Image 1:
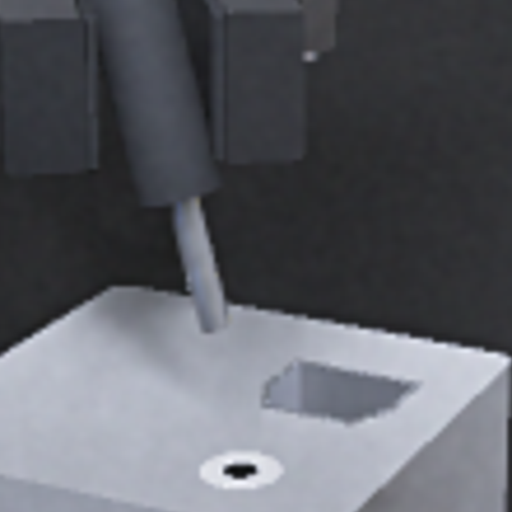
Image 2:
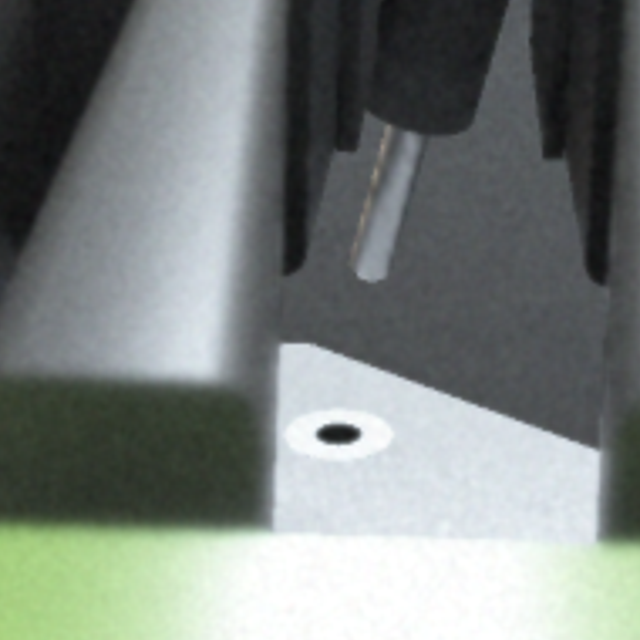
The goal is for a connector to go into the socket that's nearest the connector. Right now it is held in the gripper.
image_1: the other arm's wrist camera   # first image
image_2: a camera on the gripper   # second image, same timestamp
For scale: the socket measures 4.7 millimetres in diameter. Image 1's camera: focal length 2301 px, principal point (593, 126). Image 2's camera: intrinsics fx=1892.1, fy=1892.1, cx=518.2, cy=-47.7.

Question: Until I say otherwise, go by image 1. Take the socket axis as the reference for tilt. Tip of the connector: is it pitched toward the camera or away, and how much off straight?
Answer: Toward, 7°

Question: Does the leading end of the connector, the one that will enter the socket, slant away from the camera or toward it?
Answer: toward

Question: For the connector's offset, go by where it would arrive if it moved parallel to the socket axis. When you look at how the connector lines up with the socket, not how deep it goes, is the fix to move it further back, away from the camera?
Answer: No

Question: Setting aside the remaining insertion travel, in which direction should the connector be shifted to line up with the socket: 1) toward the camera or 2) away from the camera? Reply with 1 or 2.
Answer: 1

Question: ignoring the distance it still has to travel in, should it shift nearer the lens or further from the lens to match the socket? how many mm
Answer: nearer the lens, 3.0 mm

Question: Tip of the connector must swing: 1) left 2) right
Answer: 1

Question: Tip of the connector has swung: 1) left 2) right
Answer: 2

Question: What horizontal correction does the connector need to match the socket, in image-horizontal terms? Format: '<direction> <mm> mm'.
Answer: right 3.0 mm

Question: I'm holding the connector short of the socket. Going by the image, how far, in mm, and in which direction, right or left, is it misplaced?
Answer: 3.0 mm, left

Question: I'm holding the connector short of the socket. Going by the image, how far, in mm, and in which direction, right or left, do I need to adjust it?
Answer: 3.0 mm, right
